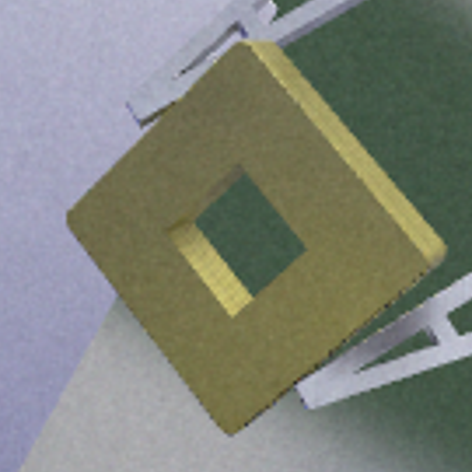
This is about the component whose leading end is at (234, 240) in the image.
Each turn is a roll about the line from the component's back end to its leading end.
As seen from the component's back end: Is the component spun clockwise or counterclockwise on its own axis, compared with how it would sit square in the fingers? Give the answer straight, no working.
Clockwise
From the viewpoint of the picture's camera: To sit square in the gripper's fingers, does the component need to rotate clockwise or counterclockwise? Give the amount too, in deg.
8.3 deg clockwise
